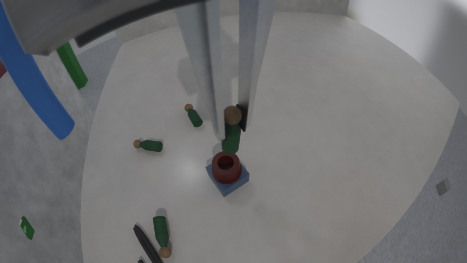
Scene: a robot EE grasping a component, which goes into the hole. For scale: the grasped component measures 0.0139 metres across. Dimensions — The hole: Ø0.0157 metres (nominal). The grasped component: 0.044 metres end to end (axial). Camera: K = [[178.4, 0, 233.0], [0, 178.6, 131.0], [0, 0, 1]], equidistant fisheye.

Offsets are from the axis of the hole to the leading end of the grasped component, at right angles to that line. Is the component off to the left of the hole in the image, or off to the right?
It's off to the right.
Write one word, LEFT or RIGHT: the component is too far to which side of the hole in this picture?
RIGHT
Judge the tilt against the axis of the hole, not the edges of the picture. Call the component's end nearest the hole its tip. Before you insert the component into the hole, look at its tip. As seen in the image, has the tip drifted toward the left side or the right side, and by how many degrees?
The left side, 5.0 degrees
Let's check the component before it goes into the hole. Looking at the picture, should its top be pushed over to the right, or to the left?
Left
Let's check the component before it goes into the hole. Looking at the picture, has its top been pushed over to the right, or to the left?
Right
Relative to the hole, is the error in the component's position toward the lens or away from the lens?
Toward the lens
